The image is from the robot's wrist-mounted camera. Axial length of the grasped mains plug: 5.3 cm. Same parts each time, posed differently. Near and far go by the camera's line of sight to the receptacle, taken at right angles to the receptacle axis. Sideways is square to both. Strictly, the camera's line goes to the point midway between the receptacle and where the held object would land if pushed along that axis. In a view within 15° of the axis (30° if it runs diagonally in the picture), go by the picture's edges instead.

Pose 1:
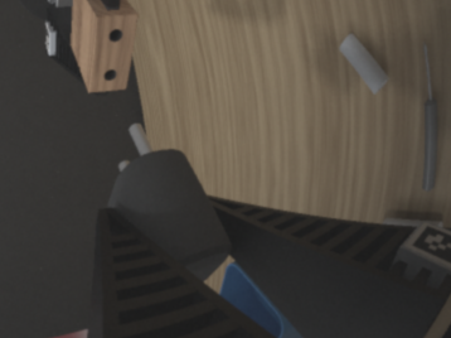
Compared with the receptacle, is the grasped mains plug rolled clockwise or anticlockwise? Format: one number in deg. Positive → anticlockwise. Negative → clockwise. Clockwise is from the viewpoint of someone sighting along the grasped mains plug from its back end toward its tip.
0

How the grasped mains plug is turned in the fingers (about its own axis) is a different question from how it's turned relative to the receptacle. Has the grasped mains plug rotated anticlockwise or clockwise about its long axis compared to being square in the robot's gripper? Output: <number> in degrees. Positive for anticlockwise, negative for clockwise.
7

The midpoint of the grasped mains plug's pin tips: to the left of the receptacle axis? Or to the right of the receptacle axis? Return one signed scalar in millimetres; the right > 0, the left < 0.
-9

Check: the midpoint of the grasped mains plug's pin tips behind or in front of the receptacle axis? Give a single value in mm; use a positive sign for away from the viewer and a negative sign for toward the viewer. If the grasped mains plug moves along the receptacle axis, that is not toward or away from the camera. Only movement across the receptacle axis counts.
13

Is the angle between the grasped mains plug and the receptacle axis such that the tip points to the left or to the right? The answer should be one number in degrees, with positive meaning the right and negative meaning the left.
-2

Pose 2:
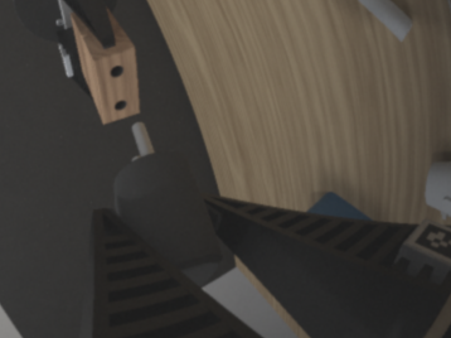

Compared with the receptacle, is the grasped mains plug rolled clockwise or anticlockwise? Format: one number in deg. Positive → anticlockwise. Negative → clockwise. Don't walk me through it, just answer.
-1

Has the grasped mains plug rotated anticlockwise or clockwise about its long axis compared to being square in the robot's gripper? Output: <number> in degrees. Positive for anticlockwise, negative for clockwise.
20

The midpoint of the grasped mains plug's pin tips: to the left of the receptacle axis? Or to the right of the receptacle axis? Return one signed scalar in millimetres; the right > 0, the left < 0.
-2

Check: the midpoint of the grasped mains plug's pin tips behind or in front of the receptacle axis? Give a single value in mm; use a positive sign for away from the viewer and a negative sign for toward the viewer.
0

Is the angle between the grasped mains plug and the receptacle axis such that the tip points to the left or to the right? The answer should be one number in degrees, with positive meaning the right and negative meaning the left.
4

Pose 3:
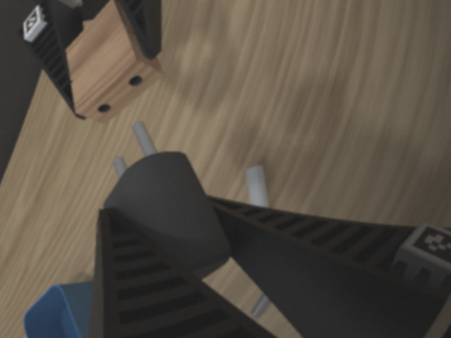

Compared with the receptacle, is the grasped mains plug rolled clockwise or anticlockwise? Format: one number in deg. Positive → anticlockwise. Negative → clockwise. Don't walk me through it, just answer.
24

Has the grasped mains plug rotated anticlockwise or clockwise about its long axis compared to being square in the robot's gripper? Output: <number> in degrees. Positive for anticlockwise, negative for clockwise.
-2

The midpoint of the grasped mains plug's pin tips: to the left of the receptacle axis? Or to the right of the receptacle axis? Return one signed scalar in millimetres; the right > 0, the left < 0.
-1

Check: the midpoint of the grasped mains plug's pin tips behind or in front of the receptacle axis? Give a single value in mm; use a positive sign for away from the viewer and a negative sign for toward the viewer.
-5

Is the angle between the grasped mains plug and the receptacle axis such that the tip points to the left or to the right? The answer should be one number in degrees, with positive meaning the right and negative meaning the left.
-9

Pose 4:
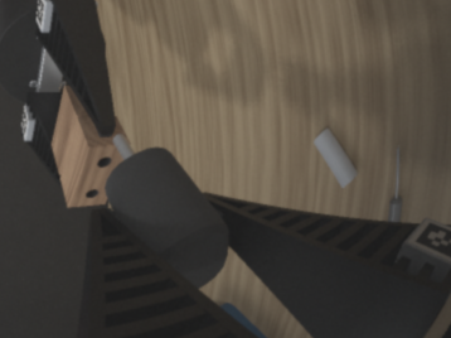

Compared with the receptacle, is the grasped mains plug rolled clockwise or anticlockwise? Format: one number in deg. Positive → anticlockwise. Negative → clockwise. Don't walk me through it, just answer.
30

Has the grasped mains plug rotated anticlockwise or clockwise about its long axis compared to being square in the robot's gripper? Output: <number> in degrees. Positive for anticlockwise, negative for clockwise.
30

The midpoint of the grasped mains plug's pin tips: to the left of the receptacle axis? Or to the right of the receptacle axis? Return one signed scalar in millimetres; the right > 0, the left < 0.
12

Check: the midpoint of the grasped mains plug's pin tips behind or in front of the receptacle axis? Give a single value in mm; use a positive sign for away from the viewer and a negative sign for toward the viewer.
-12

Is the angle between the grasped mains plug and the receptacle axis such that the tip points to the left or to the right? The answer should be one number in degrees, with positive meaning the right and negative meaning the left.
-4

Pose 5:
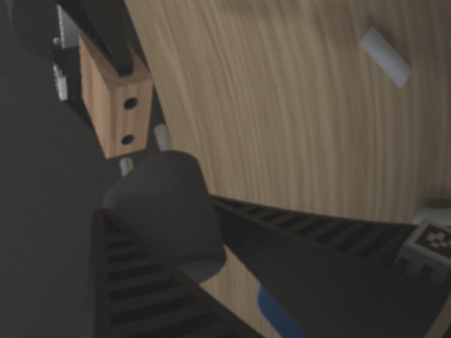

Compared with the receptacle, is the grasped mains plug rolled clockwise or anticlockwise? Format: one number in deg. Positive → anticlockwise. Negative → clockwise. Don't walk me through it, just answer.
-37

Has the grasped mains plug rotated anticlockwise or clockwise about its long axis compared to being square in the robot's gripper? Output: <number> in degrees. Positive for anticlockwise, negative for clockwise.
-22

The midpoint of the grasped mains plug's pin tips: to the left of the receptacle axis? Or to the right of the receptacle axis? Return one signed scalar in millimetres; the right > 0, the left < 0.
1

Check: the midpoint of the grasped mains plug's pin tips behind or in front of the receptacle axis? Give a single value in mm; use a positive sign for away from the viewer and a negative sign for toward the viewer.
2

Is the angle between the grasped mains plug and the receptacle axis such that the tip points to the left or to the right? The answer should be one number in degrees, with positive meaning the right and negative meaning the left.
9
